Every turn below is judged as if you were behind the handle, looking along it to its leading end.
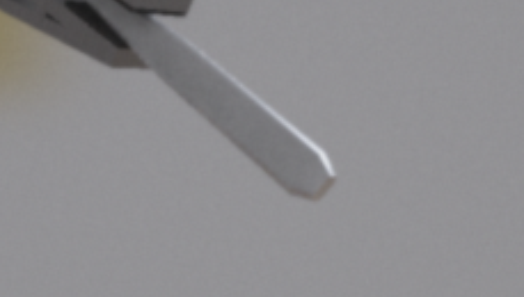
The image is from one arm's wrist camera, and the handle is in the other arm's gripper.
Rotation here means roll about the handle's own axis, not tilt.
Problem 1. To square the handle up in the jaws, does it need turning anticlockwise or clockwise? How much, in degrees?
clockwise, 27°
